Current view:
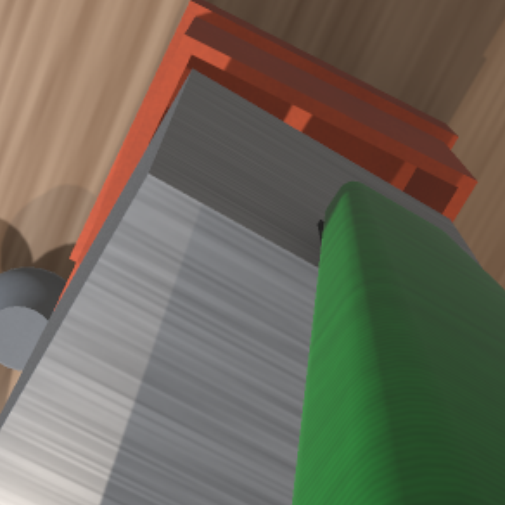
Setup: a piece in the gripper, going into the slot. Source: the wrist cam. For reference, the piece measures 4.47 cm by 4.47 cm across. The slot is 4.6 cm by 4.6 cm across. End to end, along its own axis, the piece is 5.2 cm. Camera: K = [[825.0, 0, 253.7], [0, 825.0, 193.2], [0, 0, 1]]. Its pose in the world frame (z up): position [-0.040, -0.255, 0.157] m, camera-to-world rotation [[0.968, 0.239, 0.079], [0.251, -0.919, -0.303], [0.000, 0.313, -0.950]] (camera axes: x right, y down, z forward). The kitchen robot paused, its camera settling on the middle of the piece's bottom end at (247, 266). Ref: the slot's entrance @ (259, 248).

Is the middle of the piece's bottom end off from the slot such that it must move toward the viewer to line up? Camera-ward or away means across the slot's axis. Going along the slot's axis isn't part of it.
yes
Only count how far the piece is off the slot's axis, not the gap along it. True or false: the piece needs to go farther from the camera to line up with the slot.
False
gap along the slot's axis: 5.2 mm
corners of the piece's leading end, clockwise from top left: (192, 68), (450, 219), (295, 437), (52, 312)
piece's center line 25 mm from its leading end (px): (246, 345)
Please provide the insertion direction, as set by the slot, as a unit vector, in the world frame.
[0.00, 0.00, -1.00]
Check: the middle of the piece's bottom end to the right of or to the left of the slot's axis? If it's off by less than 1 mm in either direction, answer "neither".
left
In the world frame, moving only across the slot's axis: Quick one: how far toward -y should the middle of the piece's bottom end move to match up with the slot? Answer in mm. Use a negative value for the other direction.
-1.4
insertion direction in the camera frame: [0.00, -0.31, 0.95]
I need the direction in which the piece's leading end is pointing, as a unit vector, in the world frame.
[0.00, 0.00, -1.00]
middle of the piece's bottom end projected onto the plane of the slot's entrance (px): (247, 253)
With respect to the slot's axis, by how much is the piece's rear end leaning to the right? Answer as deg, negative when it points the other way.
0.0
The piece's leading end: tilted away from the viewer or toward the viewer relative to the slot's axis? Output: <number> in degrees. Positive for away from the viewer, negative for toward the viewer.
0.0
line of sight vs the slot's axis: 22.0 degrees
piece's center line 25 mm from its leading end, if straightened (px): (246, 345)
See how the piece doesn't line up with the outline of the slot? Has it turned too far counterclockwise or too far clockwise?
clockwise
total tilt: 0.0 degrees
